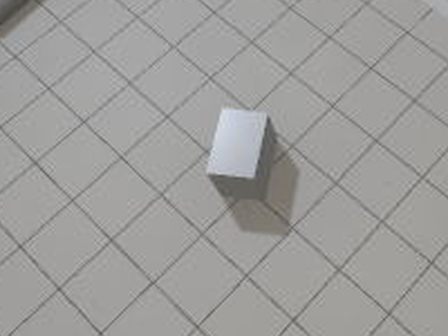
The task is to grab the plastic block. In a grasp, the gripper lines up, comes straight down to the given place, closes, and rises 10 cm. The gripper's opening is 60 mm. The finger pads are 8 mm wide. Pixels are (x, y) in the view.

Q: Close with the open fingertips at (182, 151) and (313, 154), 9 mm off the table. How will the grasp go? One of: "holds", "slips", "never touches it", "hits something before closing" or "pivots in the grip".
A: holds
